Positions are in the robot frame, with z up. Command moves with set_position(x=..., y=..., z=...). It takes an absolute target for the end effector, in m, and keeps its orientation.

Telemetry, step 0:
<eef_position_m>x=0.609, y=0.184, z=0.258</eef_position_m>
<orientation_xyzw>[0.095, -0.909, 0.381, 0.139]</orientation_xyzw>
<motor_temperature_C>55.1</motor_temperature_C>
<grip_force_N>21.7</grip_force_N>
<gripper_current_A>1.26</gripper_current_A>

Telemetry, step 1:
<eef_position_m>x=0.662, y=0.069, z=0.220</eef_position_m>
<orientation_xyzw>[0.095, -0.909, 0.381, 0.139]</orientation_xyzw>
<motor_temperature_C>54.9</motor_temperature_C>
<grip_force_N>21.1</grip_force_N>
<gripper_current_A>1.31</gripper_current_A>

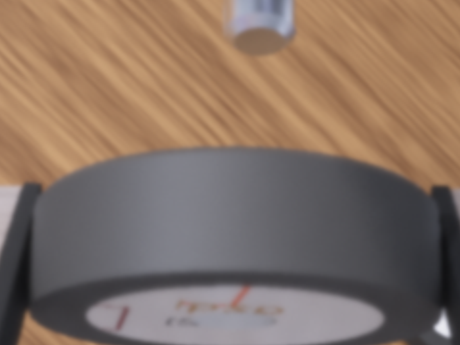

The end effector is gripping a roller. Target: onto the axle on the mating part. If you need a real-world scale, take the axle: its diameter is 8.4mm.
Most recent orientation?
[0.095, -0.909, 0.381, 0.139]
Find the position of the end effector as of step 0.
x=0.609, y=0.184, z=0.258
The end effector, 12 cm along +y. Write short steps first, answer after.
Now at x=0.662, y=0.069, z=0.220
Move by x=0.000, y=0.120, z=0.000
x: 0.662 + 0.000 = 0.662
y: 0.069 + 0.120 = 0.189
z: 0.220 + 0.000 = 0.220
Final answer: set_position(x=0.662, y=0.189, z=0.220)
